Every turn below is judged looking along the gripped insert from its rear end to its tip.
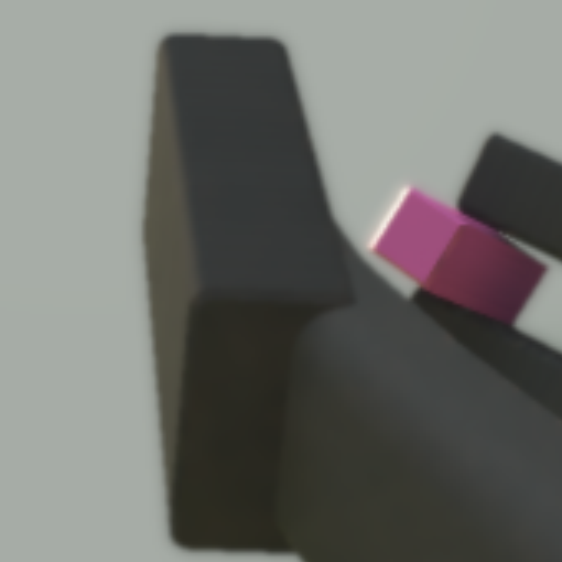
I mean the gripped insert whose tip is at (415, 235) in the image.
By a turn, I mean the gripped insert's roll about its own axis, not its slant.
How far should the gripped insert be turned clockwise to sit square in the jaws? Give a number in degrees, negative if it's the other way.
7
